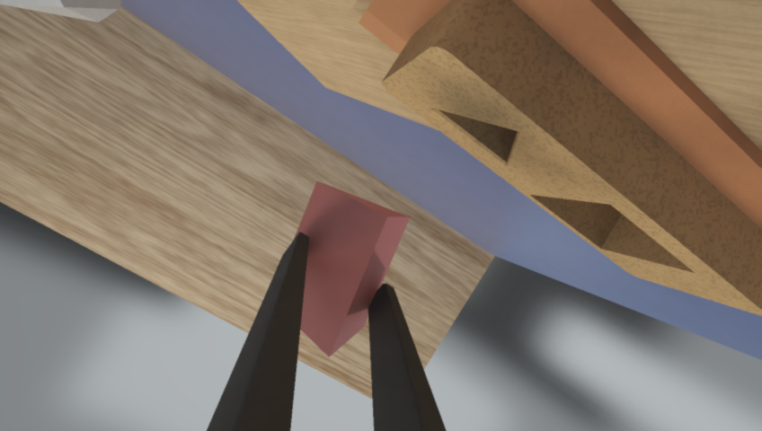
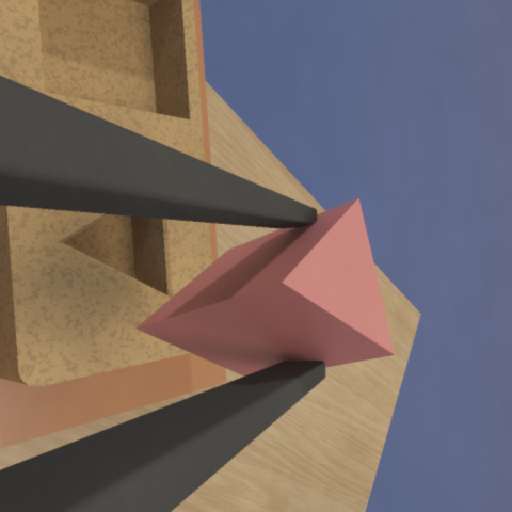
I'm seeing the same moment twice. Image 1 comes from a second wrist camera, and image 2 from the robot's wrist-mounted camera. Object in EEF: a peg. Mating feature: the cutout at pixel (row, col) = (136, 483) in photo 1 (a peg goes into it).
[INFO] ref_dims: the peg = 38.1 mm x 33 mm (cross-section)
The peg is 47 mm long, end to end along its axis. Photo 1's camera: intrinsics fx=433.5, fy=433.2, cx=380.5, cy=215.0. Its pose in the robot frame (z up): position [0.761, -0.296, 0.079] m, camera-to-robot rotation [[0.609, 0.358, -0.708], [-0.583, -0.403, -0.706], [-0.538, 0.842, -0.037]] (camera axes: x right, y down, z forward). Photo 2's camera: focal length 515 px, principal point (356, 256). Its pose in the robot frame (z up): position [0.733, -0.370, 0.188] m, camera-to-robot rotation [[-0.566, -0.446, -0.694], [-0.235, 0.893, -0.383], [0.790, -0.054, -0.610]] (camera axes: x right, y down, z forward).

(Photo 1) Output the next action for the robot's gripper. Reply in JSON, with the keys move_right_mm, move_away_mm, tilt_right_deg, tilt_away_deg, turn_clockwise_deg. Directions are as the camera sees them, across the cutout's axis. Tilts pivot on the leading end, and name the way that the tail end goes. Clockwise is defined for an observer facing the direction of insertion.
{"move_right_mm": 20.9, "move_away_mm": 12.9, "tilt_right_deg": -10, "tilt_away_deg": -8, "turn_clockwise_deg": -1}
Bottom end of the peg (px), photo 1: (371, 204)
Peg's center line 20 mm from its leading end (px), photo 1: (349, 257)
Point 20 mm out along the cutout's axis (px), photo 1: (455, 180)
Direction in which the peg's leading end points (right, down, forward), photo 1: [0.38, -0.92, -0.09]
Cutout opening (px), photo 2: (135, 240)
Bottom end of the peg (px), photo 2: (210, 318)
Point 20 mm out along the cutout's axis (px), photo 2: (169, 236)
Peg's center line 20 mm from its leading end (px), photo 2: (262, 302)
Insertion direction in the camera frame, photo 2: [-0.79, 0.05, 0.61]
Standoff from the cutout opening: 45.2 mm
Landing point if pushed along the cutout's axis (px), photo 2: (123, 315)
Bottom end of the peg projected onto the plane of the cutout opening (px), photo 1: (441, 95)
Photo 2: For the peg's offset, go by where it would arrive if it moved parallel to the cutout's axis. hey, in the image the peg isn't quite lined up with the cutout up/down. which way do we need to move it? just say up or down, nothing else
up
